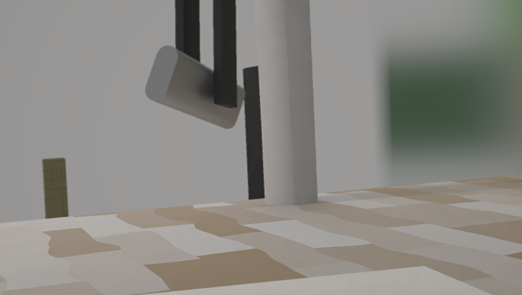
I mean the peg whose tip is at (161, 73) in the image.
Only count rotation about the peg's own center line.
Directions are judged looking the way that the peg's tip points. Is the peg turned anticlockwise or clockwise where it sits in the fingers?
anticlockwise
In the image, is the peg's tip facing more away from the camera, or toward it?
toward
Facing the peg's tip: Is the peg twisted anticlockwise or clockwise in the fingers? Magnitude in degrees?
clockwise, 19 degrees
